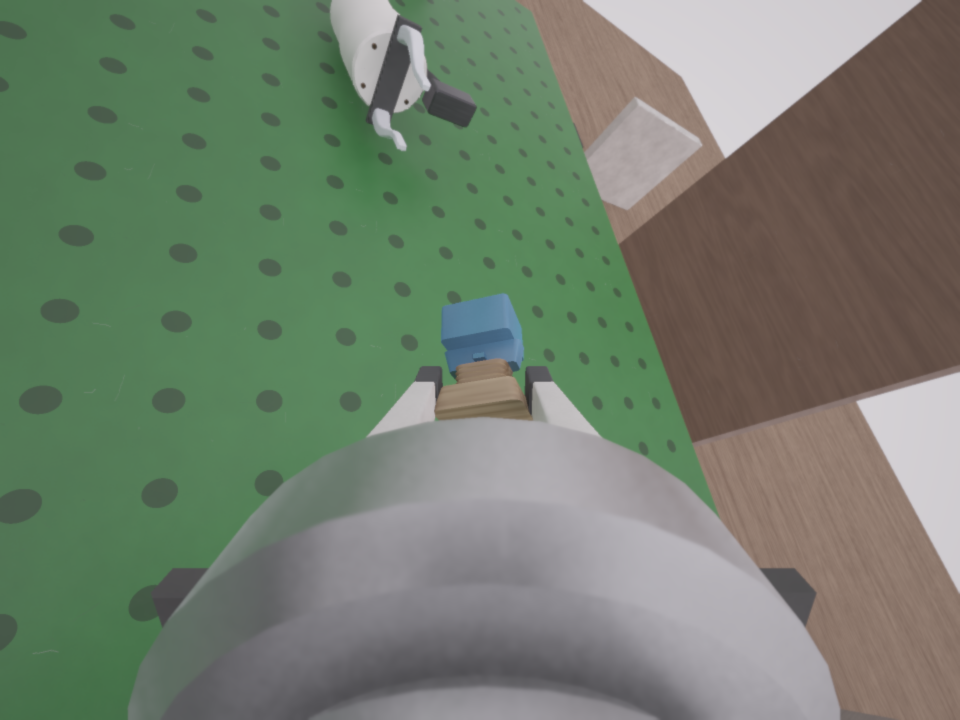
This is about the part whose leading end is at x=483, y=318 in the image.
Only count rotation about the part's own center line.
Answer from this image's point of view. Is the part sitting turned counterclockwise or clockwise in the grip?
Counterclockwise
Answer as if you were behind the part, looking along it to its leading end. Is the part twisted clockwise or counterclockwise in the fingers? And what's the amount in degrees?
Counterclockwise, 17 degrees
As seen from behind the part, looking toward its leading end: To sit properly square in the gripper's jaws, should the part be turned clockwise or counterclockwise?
Clockwise
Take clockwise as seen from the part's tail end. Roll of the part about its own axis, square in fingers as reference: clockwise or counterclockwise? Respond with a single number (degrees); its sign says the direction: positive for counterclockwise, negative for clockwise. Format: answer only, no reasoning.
+17
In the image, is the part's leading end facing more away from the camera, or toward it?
Away
